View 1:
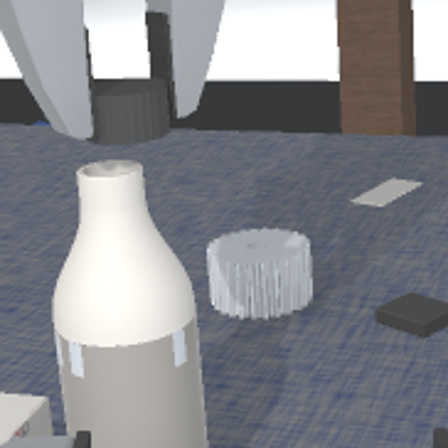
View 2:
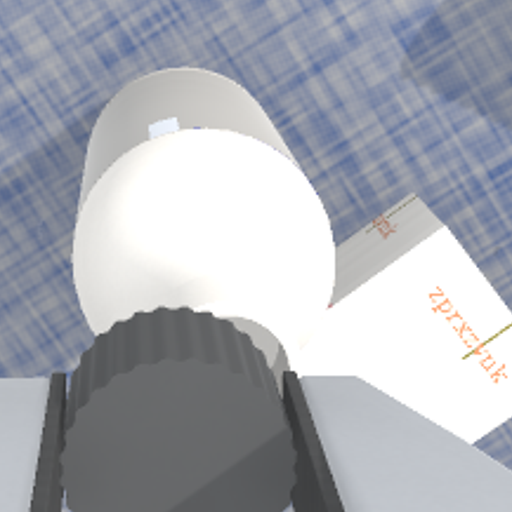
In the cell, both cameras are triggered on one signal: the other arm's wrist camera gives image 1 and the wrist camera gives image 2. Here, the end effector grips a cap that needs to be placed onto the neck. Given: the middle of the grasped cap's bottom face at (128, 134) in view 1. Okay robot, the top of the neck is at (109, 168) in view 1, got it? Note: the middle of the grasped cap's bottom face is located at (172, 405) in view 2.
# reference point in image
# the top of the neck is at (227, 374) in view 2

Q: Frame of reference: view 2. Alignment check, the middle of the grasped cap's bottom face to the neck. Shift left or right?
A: right
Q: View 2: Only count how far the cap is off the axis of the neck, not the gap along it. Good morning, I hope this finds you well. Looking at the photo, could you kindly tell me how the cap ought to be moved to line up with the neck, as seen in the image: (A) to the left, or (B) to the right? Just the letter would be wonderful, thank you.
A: B
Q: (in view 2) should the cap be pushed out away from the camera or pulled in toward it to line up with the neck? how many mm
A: pushed out away from the camera, 1 mm
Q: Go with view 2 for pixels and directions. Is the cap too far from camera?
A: No
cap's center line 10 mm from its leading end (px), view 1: (124, 96)
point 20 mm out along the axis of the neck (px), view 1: (101, 93)
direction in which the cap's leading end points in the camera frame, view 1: [0.07, 0.96, 0.28]
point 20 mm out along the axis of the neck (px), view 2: (246, 467)
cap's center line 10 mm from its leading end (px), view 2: (177, 453)
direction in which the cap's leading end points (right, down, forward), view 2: [-0.02, -0.20, 0.98]
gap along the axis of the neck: 8 mm
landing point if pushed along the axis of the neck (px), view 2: (169, 372)
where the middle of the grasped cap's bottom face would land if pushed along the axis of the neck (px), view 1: (131, 163)
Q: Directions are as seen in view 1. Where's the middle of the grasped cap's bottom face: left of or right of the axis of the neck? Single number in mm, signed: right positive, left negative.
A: 6
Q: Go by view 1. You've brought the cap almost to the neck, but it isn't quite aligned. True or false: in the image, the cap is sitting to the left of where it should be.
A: False
